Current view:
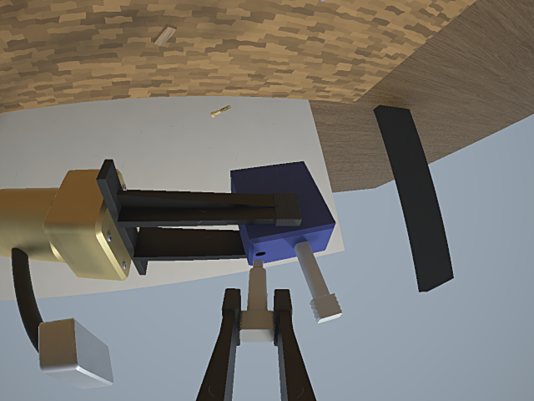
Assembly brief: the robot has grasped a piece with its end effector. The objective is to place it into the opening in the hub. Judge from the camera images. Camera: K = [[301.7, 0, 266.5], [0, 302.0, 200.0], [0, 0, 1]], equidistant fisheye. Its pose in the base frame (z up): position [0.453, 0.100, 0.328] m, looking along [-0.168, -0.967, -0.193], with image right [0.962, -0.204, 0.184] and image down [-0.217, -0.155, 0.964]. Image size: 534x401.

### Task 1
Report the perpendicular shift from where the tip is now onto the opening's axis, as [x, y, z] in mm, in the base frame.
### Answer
[2.5, -2.8, 0.9]

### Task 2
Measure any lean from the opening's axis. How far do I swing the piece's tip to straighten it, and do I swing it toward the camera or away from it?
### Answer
33.6°, toward the camera

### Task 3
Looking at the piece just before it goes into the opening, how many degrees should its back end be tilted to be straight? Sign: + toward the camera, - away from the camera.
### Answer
-33.6°

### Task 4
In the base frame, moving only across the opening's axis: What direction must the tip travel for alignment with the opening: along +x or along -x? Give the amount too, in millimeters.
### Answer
3 mm +x

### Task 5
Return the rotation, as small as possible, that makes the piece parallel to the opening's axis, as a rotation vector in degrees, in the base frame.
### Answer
[34, 0, -8]

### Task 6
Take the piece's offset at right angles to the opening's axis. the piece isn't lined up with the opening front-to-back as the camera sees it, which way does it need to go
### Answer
back, away from the camera

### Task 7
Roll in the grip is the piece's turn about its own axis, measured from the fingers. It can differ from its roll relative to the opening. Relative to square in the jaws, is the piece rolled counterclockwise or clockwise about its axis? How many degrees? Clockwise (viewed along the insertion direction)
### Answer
Unclear from this view: somewhere between 28.0° clockwise and 18.0° counterclockwise. A closer look or another angle would help.

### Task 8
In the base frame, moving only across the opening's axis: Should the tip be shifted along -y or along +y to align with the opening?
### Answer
-y

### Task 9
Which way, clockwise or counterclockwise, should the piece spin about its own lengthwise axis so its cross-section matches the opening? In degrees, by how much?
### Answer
Unclear from this view: probably between 35.0° clockwise and 11.0° counterclockwise. I'd look again from closer, or from another side.

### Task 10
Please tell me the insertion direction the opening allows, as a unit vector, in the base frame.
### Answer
[-0.20, -0.45, -0.87]

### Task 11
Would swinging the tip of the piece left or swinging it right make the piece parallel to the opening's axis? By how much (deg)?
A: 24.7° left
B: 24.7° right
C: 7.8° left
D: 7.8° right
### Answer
C

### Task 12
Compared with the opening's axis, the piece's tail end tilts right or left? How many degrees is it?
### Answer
7.8° left
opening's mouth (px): (260, 254)
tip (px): (258, 261)
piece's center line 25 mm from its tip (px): (257, 283)
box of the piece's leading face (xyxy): [253, 259, 263, 264]
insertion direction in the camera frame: [-0.26, -0.72, 0.64]
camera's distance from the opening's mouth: 19.5 cm
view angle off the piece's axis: 28.3°
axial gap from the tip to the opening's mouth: 6 mm
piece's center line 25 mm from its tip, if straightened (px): (268, 297)
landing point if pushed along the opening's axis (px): (255, 253)
